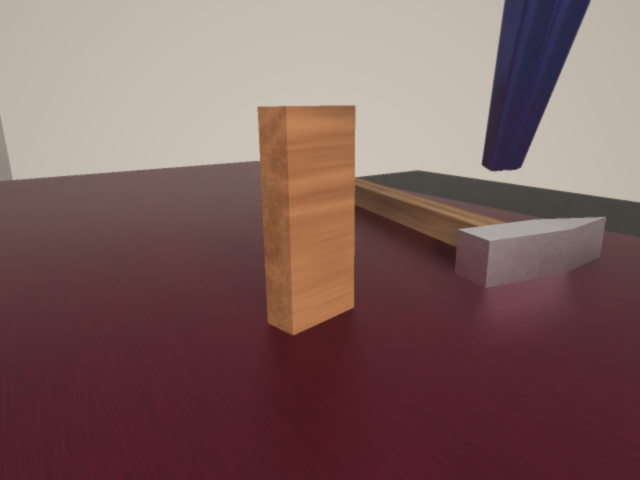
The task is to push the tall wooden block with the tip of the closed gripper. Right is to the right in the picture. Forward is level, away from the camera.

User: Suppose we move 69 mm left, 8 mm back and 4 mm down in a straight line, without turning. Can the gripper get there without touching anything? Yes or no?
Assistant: Yes
